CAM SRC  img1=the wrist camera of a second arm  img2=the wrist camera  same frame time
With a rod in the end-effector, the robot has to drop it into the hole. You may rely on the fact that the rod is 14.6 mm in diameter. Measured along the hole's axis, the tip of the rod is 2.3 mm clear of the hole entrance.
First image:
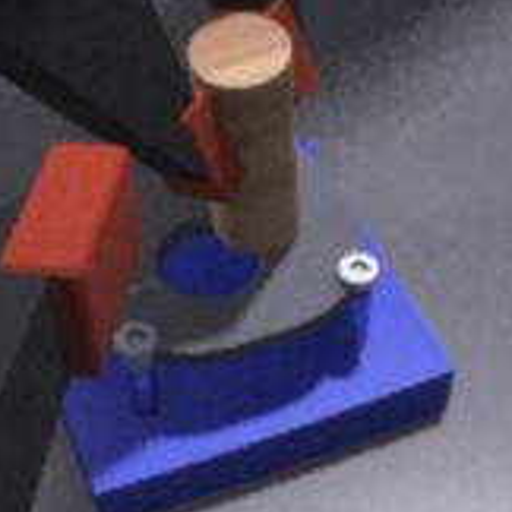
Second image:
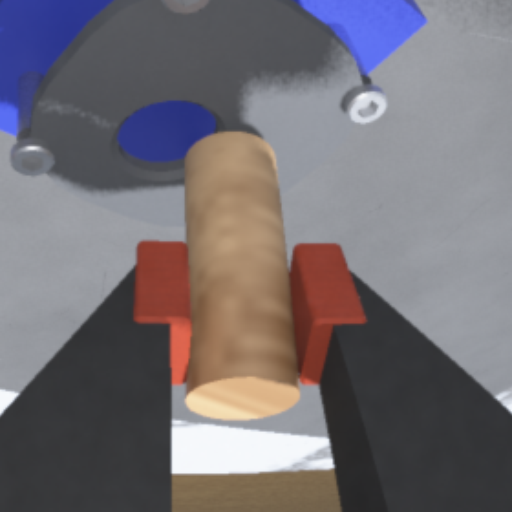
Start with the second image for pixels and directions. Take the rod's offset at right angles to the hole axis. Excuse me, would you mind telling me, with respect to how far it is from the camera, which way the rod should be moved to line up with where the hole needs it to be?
Nearer the camera
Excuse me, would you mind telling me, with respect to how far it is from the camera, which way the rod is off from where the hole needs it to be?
Too far from the camera
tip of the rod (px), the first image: (256, 217)
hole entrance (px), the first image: (210, 257)
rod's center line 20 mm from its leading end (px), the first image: (248, 140)
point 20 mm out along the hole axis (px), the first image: (206, 169)
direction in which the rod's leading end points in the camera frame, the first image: [0.01, 0.71, 0.70]
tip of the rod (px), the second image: (229, 163)
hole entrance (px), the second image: (169, 143)
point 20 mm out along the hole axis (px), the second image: (187, 247)
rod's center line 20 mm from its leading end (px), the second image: (236, 269)
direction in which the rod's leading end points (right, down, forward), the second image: [0.05, -0.75, 0.65]
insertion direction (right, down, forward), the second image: [-0.08, -0.75, 0.66]
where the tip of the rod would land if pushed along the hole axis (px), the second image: (227, 152)
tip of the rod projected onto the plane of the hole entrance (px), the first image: (256, 227)
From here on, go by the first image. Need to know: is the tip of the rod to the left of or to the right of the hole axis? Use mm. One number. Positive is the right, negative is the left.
+8
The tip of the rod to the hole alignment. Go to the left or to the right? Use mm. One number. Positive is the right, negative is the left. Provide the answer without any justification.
-8
